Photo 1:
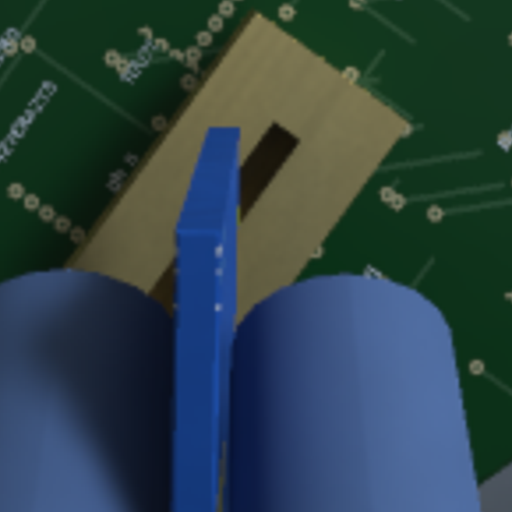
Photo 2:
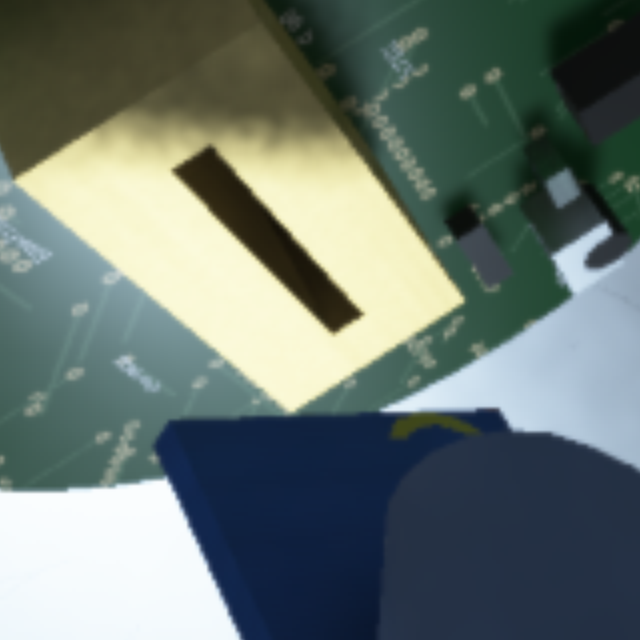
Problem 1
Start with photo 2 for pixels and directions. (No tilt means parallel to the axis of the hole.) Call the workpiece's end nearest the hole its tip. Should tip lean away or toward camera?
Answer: toward

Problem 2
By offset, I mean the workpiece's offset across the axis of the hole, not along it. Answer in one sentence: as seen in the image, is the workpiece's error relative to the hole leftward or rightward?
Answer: Its error is leftward.

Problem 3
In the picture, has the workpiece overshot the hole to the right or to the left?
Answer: It has overshot to the left.

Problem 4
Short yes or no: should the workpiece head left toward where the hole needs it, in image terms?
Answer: No

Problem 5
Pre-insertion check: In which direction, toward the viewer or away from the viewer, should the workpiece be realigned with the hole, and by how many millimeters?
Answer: Toward the viewer, 1.2 mm

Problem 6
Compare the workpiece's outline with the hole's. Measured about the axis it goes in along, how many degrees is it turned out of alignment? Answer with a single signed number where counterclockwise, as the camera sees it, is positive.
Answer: +35 degrees

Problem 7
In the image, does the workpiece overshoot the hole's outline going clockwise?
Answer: No.
